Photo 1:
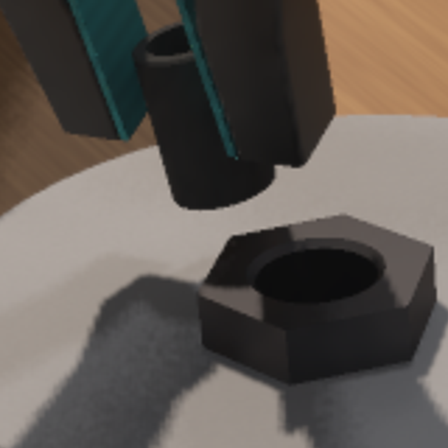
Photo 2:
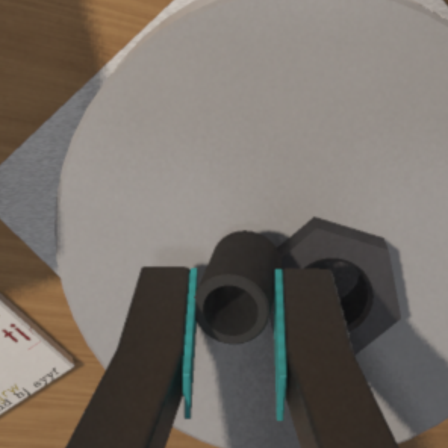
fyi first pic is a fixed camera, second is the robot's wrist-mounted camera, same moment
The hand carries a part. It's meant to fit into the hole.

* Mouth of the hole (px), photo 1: [315, 269]
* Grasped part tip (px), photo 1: [224, 184]
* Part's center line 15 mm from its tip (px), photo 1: [191, 65]
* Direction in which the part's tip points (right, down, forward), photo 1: [0.27, 0.87, 0.41]
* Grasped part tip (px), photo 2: [246, 262]
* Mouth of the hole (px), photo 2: [331, 297]
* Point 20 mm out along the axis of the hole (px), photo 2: [341, 346]
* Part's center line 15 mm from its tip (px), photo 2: [233, 301]
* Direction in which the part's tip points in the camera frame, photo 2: [0.16, -0.36, 0.92]
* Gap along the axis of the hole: 4.2 mm
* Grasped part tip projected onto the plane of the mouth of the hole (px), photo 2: [246, 254]
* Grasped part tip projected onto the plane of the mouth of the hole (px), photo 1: [227, 217]
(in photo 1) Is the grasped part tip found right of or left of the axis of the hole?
Left
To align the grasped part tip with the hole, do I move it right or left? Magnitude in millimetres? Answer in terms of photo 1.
Right, 9.1 mm
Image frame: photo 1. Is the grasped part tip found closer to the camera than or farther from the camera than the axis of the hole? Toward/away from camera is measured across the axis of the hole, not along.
Farther
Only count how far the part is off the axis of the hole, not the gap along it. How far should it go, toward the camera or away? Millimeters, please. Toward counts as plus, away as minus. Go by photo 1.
+14.5 mm
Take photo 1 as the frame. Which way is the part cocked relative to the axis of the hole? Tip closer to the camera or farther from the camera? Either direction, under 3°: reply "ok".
ok
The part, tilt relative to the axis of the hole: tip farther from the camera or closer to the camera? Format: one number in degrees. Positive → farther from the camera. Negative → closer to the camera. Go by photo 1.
-1
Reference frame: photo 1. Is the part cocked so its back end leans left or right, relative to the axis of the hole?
Left
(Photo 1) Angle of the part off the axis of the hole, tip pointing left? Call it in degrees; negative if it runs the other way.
-9
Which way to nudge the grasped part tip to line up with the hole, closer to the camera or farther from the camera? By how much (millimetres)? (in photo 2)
Farther, 10.0 mm
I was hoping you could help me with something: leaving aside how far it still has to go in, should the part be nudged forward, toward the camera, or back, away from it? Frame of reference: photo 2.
back
